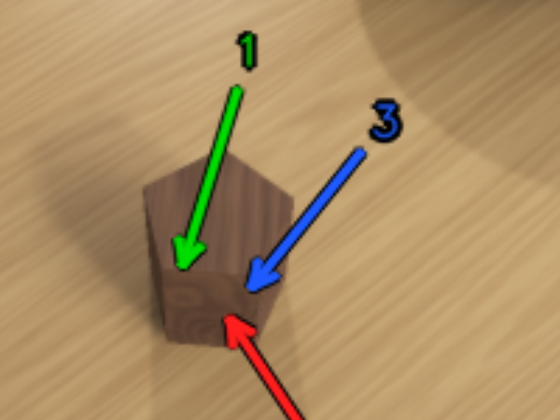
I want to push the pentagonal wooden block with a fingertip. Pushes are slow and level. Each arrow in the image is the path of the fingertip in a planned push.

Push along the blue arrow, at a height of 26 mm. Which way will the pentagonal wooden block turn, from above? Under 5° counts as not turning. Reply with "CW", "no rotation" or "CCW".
CW
